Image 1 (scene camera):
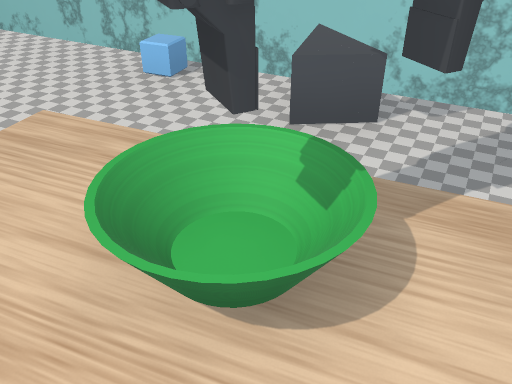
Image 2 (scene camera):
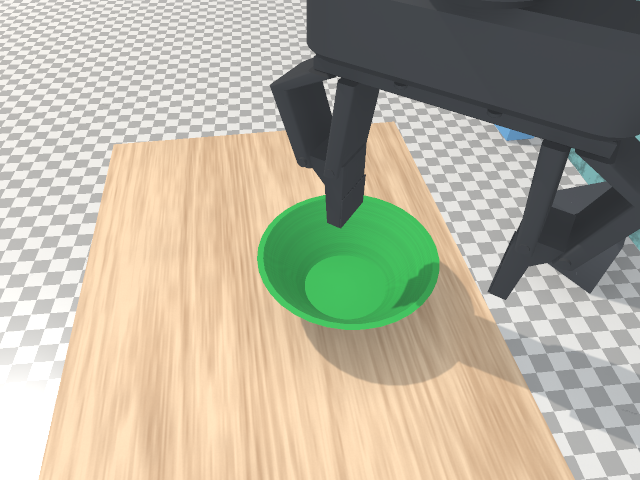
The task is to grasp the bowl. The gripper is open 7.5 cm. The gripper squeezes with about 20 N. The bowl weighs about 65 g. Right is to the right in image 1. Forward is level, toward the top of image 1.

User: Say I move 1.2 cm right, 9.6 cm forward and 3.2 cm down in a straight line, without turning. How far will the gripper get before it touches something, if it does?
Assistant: About 9.0 cm
